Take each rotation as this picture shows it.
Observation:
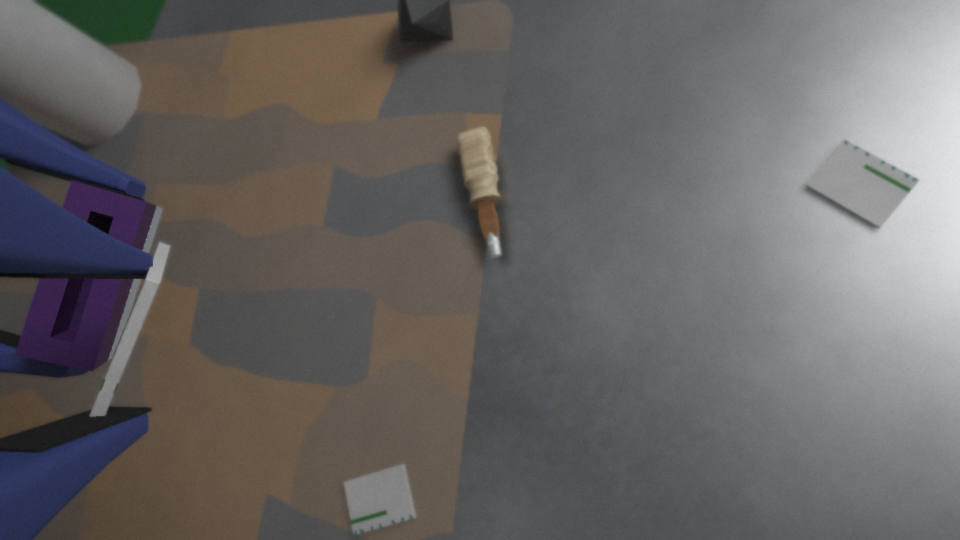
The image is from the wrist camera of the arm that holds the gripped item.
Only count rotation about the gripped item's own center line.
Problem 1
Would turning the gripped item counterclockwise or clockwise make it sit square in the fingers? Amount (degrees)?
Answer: 19.1 degrees counterclockwise
